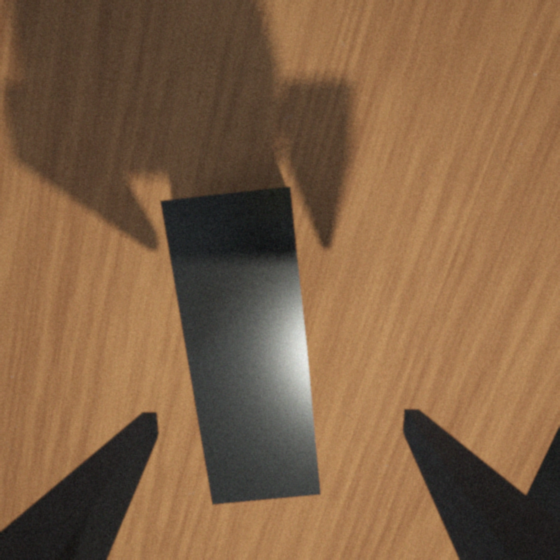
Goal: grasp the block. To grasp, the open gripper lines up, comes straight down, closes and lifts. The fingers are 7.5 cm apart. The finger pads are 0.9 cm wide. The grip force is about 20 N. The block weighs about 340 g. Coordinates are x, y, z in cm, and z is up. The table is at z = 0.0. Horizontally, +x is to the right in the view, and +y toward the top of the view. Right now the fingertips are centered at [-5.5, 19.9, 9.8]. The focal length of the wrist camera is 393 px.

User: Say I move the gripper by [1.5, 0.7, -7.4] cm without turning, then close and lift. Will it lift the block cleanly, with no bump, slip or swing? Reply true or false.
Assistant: false

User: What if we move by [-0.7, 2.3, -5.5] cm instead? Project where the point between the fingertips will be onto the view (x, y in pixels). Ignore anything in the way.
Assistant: [263, 299]

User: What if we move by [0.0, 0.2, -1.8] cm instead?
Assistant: [280, 385]

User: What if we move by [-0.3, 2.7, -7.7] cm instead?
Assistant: [274, 279]

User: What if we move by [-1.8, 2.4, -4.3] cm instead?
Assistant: [235, 304]

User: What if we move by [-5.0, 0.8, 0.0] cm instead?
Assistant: [115, 397]

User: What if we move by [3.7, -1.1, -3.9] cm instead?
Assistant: [370, 390]
